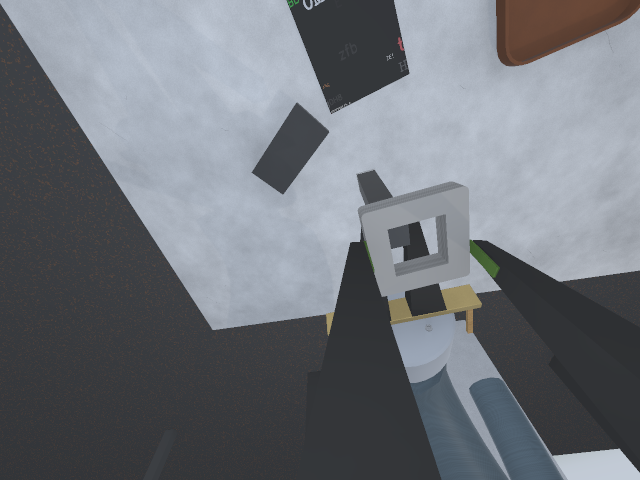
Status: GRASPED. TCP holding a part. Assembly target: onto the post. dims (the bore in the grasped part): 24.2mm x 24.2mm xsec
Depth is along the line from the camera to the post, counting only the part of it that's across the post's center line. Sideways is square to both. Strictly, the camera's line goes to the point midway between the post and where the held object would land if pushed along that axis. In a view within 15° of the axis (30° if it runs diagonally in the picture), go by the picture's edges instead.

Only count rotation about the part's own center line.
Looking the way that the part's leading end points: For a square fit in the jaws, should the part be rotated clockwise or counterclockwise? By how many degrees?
Clockwise, 15°

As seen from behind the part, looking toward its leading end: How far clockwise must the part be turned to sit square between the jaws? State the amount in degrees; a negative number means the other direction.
15

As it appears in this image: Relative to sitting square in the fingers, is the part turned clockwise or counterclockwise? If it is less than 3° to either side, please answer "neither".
Counterclockwise

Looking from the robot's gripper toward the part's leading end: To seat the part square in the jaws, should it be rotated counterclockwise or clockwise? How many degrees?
Clockwise, 15°
